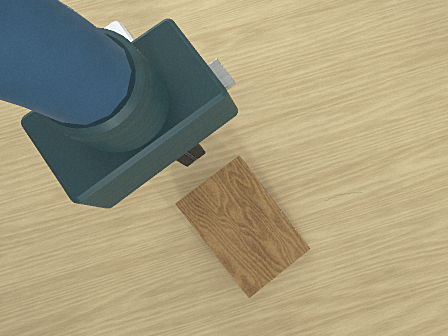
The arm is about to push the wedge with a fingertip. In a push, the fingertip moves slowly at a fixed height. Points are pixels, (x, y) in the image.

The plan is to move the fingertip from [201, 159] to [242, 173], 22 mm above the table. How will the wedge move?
It slides, and turns clockwise by about 20° (seen from above).

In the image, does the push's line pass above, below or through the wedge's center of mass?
Above it

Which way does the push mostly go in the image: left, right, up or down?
right
